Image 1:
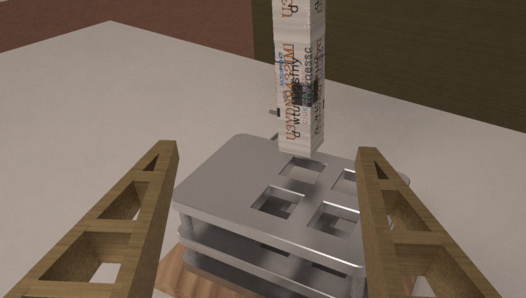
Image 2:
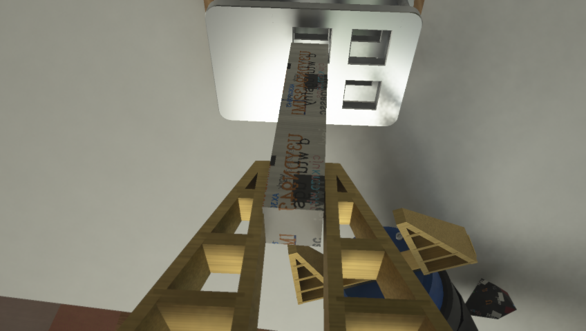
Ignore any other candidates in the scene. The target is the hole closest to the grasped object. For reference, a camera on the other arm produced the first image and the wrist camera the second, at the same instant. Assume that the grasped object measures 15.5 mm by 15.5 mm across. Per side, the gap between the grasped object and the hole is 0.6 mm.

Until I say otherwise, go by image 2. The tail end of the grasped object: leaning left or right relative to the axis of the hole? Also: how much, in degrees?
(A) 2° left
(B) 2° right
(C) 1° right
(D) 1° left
A
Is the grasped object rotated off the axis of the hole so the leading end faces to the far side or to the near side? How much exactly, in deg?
far side, 2°
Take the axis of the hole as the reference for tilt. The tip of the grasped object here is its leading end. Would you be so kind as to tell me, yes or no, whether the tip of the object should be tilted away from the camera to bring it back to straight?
No
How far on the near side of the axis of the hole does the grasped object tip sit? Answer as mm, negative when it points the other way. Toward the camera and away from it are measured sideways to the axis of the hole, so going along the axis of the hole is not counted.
0.3
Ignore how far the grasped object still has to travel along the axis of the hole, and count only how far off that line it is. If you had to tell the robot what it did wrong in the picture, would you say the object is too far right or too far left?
I'd say it's too far left.
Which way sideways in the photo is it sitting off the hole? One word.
left
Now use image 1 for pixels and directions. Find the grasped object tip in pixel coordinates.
[301, 146]
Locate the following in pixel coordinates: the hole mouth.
[303, 169]
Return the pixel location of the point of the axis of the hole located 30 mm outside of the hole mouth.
[303, 113]
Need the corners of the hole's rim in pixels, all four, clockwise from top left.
[294, 156], [326, 164], [312, 183], [279, 174]
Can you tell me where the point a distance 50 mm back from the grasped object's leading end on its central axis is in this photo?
[299, 38]
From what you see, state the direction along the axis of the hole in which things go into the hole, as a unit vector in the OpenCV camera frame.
[0.05, 0.84, 0.54]
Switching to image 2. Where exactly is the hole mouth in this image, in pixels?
[311, 45]
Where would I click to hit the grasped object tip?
[309, 60]
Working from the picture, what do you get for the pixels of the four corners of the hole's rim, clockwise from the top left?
[293, 27], [331, 29], [328, 62], [292, 61]
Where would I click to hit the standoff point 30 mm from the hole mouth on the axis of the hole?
[310, 83]
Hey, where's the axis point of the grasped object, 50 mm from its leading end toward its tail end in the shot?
[302, 133]
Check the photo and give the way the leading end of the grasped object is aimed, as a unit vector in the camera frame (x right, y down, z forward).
[0.08, -0.69, 0.72]
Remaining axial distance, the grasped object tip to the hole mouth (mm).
12.5 mm
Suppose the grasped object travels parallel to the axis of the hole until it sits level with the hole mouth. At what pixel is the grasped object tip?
[309, 45]
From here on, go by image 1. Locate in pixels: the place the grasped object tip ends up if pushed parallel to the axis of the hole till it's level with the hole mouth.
[301, 168]
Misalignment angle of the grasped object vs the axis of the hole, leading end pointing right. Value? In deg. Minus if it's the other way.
1
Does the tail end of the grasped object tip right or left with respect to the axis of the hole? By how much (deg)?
left, 1°
